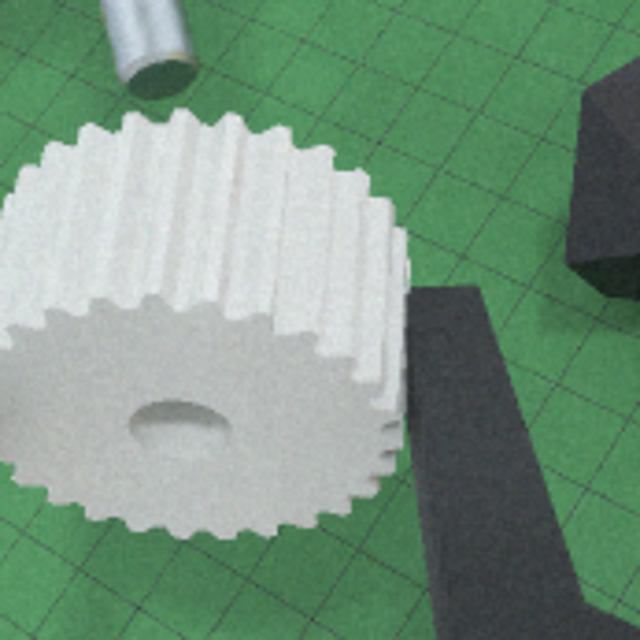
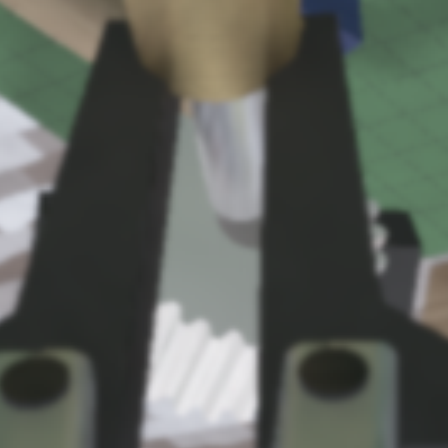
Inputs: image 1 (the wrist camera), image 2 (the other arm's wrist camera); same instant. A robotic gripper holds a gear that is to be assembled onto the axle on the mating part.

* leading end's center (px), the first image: [205, 252]
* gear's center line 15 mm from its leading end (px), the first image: [185, 398]
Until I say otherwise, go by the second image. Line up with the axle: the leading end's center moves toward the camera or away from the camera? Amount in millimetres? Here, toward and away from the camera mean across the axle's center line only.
toward, 2.8 mm
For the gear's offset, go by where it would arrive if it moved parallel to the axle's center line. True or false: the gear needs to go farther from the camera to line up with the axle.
False
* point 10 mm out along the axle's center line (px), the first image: [187, 177]
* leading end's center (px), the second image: [249, 219]
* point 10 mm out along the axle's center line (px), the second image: [247, 223]
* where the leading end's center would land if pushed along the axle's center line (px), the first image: [164, 96]
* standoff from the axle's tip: 16.0 mm
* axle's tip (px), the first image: [161, 80]
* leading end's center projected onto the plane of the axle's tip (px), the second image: [242, 167]
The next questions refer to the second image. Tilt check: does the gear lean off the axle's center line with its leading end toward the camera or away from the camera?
away
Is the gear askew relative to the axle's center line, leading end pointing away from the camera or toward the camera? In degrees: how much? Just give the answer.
away, 11 degrees
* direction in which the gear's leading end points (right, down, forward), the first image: [0.08, -0.79, 0.61]
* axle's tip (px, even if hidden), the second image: [242, 190]
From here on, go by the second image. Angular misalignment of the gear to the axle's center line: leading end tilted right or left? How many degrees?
right, 20 degrees
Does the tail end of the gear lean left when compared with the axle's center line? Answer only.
yes
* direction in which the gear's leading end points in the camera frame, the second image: [0.29, -0.65, -0.71]
